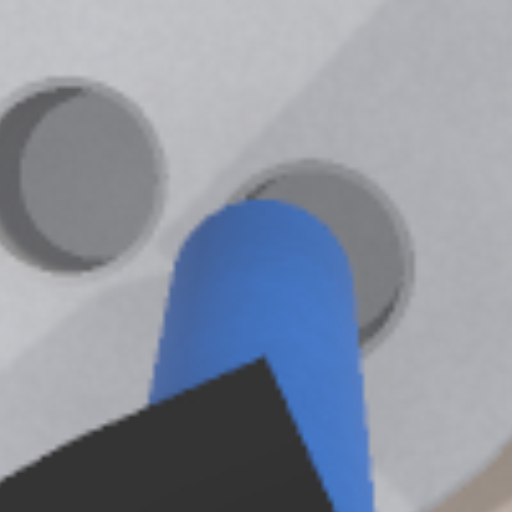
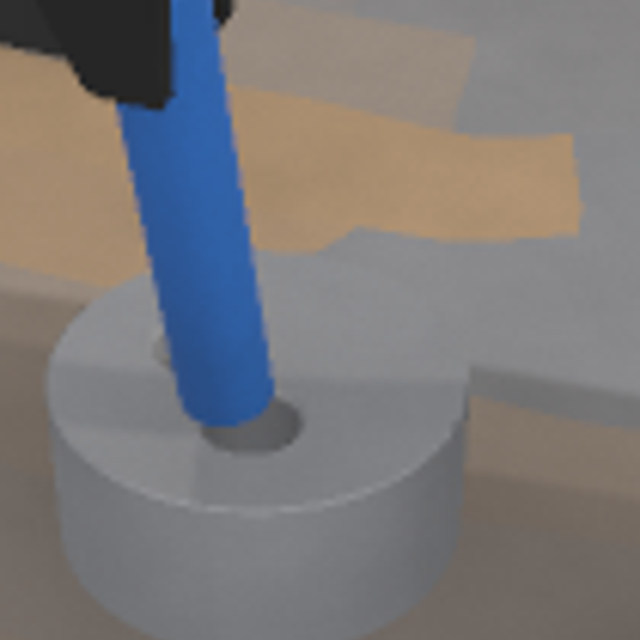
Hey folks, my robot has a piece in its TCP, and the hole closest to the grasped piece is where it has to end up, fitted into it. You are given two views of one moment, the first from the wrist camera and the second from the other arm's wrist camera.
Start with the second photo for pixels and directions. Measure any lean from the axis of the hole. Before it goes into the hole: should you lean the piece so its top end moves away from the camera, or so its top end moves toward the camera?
away
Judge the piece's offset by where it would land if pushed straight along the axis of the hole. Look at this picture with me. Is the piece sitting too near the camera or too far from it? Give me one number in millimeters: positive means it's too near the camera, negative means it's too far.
-2 mm
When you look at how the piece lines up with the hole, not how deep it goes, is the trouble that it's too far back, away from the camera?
Yes
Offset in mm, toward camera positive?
-2 mm
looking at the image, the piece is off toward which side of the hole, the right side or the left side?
the left side
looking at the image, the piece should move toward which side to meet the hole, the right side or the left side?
the right side
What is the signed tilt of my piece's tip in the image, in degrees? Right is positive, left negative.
6°
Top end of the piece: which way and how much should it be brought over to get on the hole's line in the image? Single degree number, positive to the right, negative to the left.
6°
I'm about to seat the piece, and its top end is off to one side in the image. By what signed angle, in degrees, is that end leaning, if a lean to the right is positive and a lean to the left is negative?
-6°
